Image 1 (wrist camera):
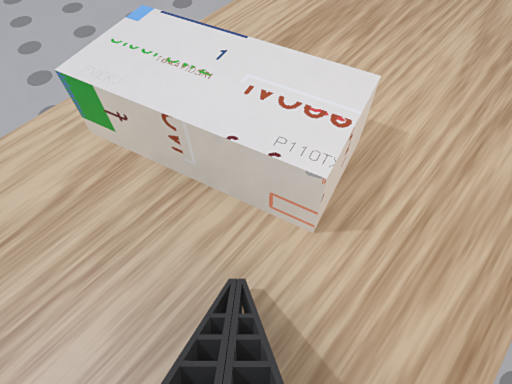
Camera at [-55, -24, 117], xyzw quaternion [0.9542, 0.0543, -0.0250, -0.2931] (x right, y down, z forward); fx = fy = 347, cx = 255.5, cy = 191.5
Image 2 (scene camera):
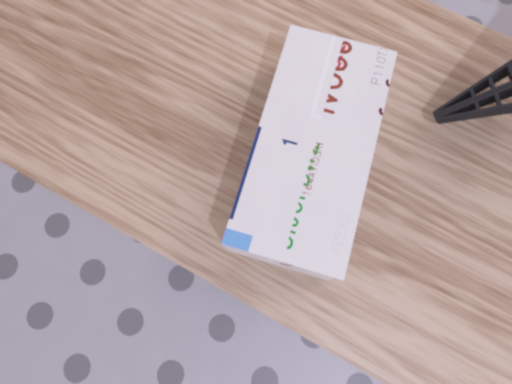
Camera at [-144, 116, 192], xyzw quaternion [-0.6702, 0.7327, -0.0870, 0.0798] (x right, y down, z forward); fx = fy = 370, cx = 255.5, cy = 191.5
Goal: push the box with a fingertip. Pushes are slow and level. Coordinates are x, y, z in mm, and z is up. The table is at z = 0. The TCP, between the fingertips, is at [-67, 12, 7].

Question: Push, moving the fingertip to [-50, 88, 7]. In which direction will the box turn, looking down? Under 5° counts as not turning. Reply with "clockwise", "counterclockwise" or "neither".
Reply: counterclockwise

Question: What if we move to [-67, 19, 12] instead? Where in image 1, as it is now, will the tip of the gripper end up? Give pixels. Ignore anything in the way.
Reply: [239, 263]

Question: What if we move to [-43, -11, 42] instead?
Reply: [329, 359]
